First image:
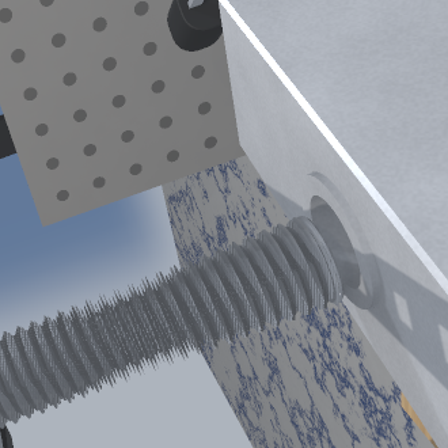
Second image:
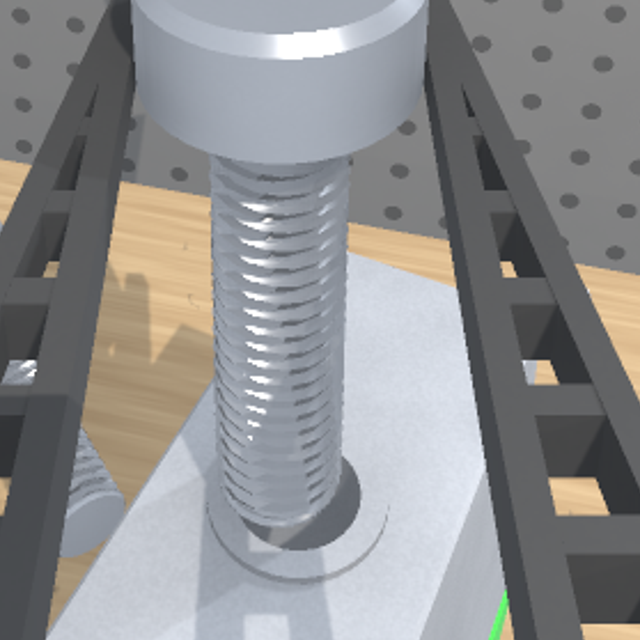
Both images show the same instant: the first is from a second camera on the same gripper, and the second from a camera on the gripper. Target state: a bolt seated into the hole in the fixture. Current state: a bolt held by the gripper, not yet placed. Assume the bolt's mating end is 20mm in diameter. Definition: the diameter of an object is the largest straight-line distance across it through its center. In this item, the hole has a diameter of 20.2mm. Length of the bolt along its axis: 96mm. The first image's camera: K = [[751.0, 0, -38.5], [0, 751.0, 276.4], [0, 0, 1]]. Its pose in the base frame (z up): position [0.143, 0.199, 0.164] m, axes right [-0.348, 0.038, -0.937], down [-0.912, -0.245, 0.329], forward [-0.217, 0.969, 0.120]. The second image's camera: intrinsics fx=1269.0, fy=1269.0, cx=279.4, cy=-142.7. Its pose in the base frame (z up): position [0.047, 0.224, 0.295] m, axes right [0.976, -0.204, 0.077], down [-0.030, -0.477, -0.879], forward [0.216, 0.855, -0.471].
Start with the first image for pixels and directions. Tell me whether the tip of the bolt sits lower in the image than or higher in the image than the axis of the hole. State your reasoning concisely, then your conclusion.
Tip at (321, 258), hole at (334, 242)
Gap along the axis ≈ 2.9 mm
Pushed straight in, it lands at (335, 252)
Its miss has a component of 10.7 px toward the bottom of the picture
Scale that way ≈ 5.04 px/mm
Offset = 10.7 / 5.04 = 2.1 mm
Answer: lower

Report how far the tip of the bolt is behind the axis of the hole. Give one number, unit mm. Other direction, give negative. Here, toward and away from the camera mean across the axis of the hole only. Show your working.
The first image: tip at (321, 258), hole at (334, 242)
The second image: tip at (278, 474), hole at (297, 491)
Let g be the gap along the axis, d the offset away from the first image's camera, and s the offset downward in the first image
s ≈ 2.1 mm
In the first image it looks 3.4 mm out along the axis: 0.97 g + 0.25 d = 3.4
In the second image it looks -3.1 mm across the axis (right is positive): -0.55 d - 0.83 s = -3.1
Solving: g = 2.9 mm, d = 2.5 mm
Answer: 2.5

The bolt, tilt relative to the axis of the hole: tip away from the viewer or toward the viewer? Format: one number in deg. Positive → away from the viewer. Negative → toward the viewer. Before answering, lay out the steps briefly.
If it were straight, the bolt would be seen about 76° from end-on
It's seen about 76° from end-on
Its rear end leans 76 - 76 = 0°
Answer: 0
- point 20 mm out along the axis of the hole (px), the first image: (236, 279)
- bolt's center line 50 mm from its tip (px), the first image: (90, 346)
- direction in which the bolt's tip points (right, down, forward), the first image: [0.91, -0.38, -0.18]
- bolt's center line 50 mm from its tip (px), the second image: (279, 234)
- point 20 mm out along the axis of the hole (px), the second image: (298, 403)
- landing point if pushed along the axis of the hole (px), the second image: (278, 487)
